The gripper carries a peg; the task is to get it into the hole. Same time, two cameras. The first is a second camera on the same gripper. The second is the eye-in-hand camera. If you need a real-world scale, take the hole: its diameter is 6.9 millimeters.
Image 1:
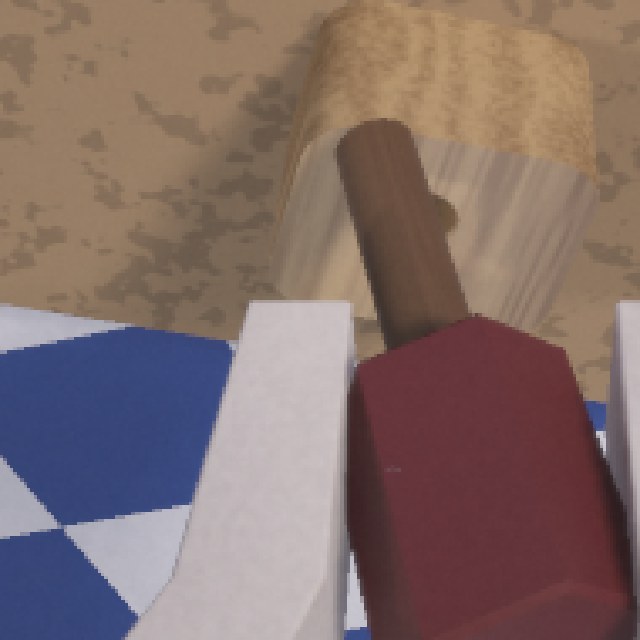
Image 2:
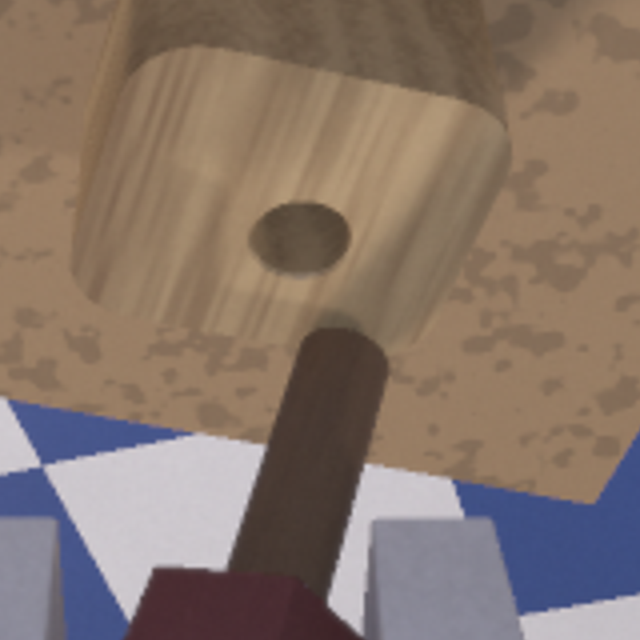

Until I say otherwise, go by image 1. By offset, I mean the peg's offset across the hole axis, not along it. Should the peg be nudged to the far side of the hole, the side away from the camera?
Yes
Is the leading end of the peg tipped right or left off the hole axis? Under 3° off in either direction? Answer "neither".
left
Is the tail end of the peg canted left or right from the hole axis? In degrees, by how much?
right, 16.1°
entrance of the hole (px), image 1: (417, 219)
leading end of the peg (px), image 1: (373, 144)
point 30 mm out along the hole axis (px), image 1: (400, 551)
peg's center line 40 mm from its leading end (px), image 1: (510, 608)
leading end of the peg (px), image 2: (344, 357)
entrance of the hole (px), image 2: (301, 240)
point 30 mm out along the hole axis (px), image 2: (322, 630)
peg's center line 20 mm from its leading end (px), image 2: (274, 591)
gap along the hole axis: 1 mm
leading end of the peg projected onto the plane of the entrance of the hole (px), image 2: (344, 347)
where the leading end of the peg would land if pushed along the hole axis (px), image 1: (374, 136)
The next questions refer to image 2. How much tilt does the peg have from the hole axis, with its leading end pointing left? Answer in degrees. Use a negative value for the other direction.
-16.0
